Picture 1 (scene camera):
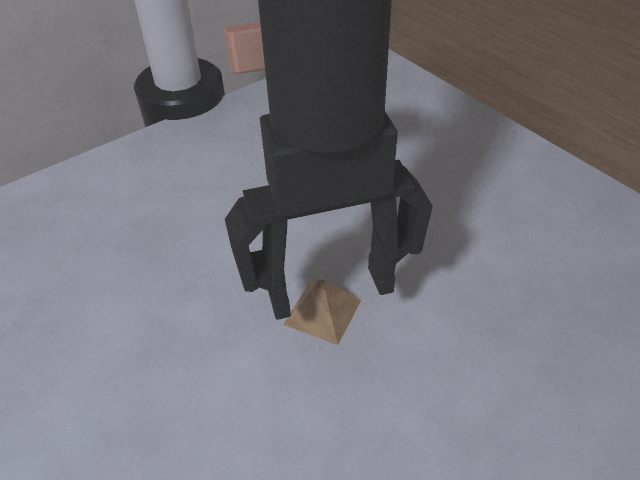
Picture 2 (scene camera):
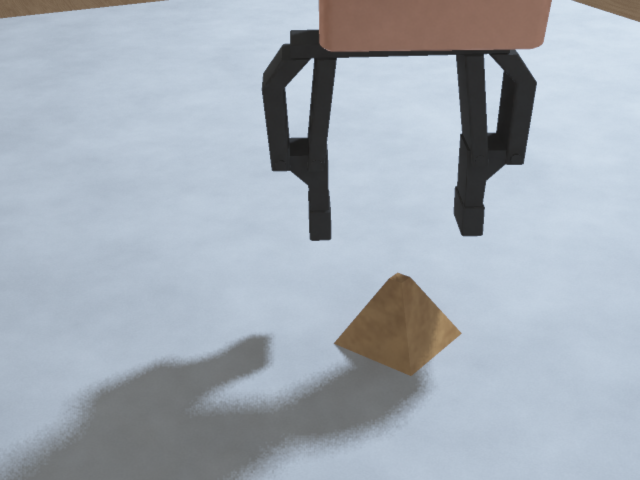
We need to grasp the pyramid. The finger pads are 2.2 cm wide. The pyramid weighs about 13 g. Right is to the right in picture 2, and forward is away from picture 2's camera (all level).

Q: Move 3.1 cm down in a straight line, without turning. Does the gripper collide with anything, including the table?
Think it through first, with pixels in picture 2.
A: Path of the gripper's tip: [393, 226] to [392, 286]
Height above the table: 4.7 cm to 1.6 cm
Nothing is in the way.
Answer: No.
